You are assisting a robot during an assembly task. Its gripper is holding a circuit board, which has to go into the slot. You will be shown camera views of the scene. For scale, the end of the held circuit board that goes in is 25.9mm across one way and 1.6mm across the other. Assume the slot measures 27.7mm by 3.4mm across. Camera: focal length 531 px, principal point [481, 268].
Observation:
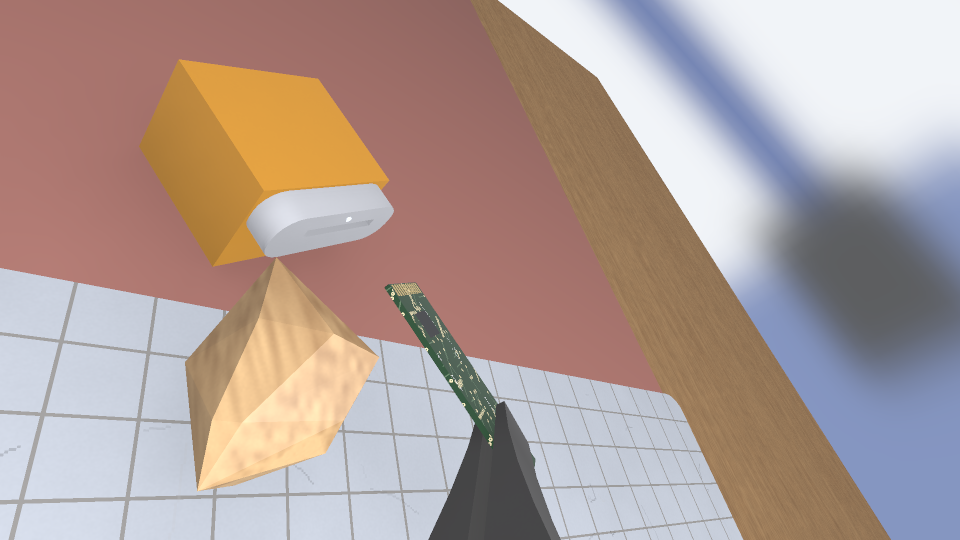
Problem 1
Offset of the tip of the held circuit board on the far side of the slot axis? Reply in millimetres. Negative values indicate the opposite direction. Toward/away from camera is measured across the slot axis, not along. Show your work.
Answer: Tip at [401, 284], slot at [340, 227]
Gap along the axis ≈ 27.1 mm
Pushed straight in, it lands at [350, 209]
Its miss has a component of 10.8 px toward the camera
Scale that way ≈ 1.27 px/mm
Offset = 10.8 / 1.27 = 8.5 mm
Final answer: -8.5
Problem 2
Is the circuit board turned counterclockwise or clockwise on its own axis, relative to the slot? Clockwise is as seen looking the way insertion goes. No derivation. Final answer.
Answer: clockwise
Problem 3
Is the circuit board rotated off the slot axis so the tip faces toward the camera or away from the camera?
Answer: toward
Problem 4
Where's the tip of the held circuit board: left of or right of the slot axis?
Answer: right
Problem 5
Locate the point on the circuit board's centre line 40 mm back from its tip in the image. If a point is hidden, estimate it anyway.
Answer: [481, 403]
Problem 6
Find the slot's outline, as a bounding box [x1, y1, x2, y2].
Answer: [302, 219, 374, 237]
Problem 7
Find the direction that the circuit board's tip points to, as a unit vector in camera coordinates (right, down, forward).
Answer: [-0.57, -0.82, 0.09]
